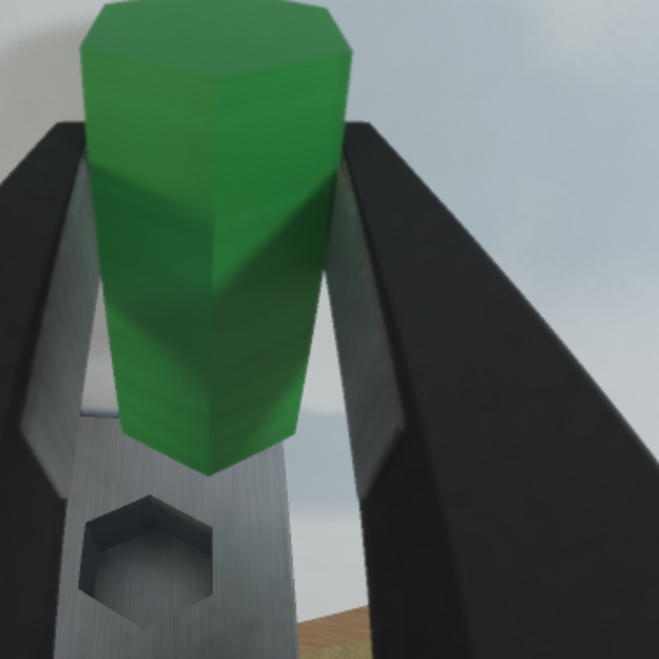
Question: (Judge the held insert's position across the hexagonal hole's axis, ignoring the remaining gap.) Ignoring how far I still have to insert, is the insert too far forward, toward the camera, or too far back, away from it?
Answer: It's too far back.

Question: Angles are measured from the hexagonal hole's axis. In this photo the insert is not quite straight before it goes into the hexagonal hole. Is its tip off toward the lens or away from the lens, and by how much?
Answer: Toward the lens, 5°

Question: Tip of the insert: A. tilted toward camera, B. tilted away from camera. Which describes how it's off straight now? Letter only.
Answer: A

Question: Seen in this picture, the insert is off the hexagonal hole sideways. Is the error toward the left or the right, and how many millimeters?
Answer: Toward the right, 12 mm

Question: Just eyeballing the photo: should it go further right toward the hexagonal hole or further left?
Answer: It should go further left.
